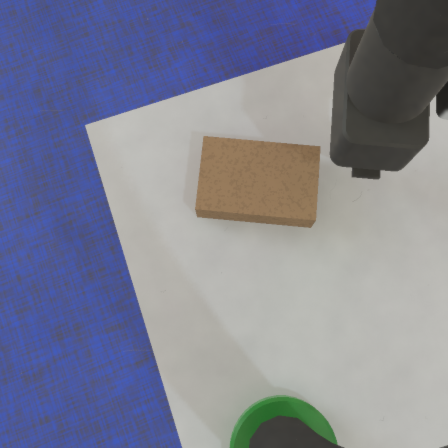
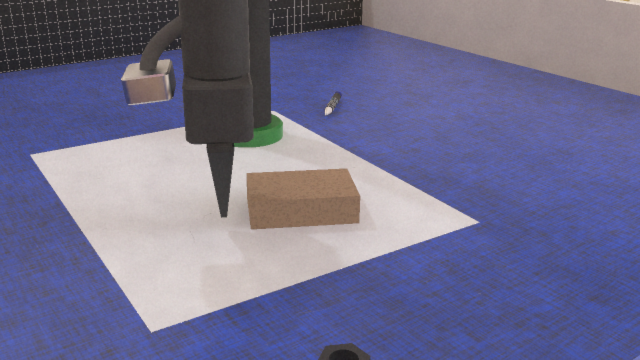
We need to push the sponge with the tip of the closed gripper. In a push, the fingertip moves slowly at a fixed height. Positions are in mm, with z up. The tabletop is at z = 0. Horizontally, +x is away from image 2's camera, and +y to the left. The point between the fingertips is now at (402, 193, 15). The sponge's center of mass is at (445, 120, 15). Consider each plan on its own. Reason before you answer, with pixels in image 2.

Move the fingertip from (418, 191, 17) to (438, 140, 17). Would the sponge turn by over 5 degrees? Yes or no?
Center of mass: (301, 197)
Path: (227, 207) to (281, 198)
The line of the push goes through the center of mass.
That leaves almost no lever to turn it.
Answer: No

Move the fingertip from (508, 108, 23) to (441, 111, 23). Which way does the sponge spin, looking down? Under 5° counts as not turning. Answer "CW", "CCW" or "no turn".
Center of mass: (301, 197)
Path: (314, 167) to (310, 192)
Looking along the push, its line passes 10 mm left of the center of mass.
Pushing on the left turns it clockwise.
Answer: CW

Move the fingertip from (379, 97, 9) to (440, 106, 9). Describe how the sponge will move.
Center of mass: (301, 197)
Path: (324, 234) to (314, 205)
Looking along the push, its line passes 13 mm right of the center of mass.
Pushing on the right turns it counterclockwise.
Answer: It slides, and turns counterclockwise by about 15° (seen from above).

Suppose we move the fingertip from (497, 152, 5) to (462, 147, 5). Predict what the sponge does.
Center of mass: (301, 197)
Path: (273, 185) to (276, 199)
Looking along the push, its line passes 24 mm right of the center of mass.
Pushing on the right turns it counterclockwise.
Answer: It slides, and turns counterclockwise by about 15° (seen from above).

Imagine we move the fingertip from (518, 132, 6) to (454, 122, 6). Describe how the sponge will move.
Center of mass: (301, 197)
Path: (292, 176) to (299, 201)
Looking along the push, its line passes 1 mm right of the center of mass.
That leaves almost no lever to turn it.
Answer: It slides along with almost no turn.

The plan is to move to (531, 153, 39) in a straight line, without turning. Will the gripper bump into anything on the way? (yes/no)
Path of the gripper's tip: (223, 215) to (274, 145)
Height above the table: 15 mm to 39 mm
After 51 mm, a finger hits the sponge at (247, 182).
Answer: yes

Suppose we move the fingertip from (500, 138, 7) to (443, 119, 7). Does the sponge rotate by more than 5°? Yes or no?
Center of mass: (301, 197)
Path: (285, 182) to (302, 205)
The line of the push goes through the center of mass.
That leaves almost no lever to turn it.
Answer: No

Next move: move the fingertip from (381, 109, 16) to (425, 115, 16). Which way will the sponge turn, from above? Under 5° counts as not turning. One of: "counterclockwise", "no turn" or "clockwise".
Center of mass: (301, 197)
Path: (311, 225) to (305, 205)
Looking along the push, its line passes 2 mm right of the center of mass.
That leaves almost no lever to turn it.
Answer: no turn
